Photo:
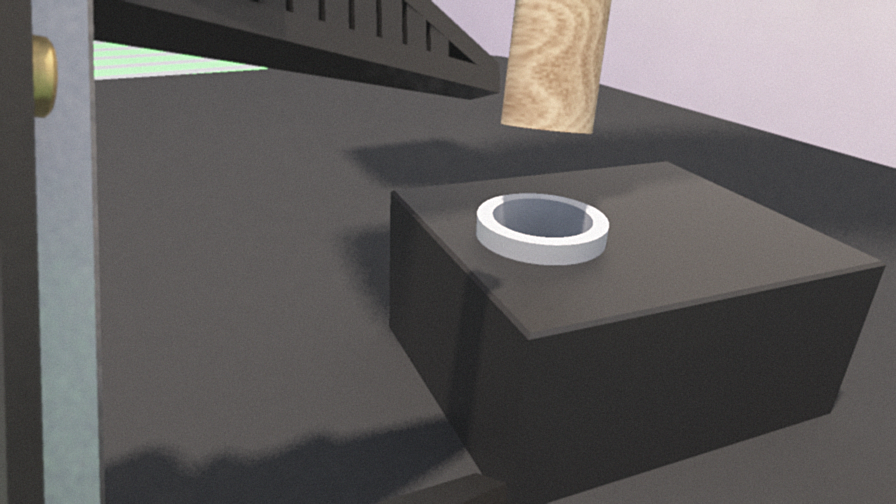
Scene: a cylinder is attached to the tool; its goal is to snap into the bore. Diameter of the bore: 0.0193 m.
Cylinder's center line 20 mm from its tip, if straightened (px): [559, 14]
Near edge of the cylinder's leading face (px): [546, 129]

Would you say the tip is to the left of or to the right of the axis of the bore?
Left

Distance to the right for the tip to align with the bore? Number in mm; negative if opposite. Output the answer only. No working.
1.2

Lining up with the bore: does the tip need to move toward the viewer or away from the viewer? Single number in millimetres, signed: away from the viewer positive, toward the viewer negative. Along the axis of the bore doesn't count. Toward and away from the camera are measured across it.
-3.3

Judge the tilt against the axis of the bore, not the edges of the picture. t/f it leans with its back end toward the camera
false

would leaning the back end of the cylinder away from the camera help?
no
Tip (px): [546, 128]
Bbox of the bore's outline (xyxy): [492, 198, 593, 238]
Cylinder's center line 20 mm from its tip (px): [561, 14]
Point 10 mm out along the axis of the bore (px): [548, 166]
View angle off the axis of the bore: 68°
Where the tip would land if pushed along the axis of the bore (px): [537, 209]

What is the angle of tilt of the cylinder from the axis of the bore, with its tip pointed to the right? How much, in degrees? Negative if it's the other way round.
-1
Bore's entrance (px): [542, 216]
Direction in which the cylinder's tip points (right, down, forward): [-0.10, 0.97, 0.23]
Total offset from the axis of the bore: 3.5 mm
